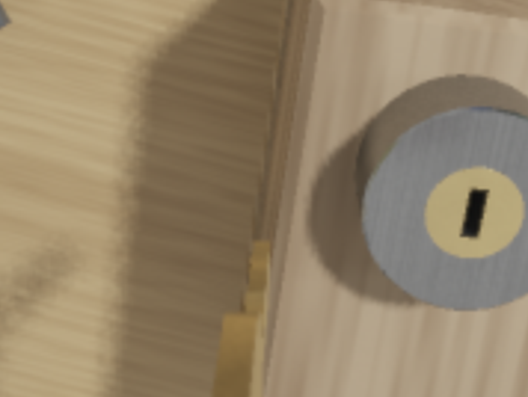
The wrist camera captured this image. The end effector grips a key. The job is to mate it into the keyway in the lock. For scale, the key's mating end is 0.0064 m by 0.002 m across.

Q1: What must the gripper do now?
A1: Tilt the key's tail end 2 deg right, pivoting on its tip. Twist it 9 deg clockwise, as seen from its tail end. Move the key 26.8 mm right. Then guide it straight in.
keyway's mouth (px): (474, 213)
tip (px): (262, 249)
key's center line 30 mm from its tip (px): (247, 388)
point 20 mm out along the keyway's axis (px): (506, 291)
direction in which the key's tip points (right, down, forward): [0.00, -0.33, 0.94]
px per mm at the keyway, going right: 8.1
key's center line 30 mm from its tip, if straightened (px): (258, 385)
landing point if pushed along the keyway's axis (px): (262, 248)
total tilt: 2 deg
